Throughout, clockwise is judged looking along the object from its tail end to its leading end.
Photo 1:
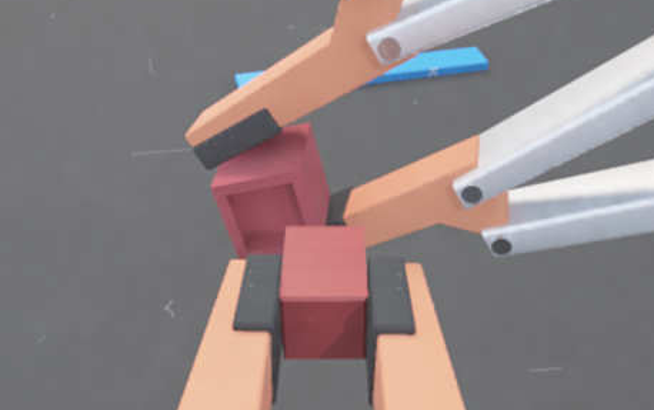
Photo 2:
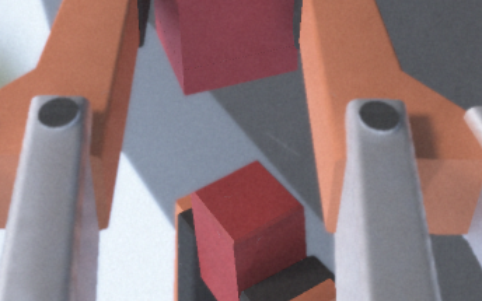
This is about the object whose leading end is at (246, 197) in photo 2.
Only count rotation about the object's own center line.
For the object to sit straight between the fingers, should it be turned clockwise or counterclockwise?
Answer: clockwise
